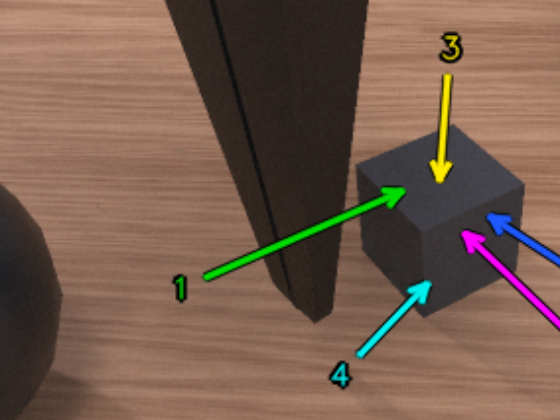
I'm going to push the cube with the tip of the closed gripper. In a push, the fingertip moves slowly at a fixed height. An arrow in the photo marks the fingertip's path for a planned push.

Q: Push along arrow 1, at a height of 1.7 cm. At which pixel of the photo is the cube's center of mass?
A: (438, 219)

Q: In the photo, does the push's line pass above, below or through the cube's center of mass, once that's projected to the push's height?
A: Above it

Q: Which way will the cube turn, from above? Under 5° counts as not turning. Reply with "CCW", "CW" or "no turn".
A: CW
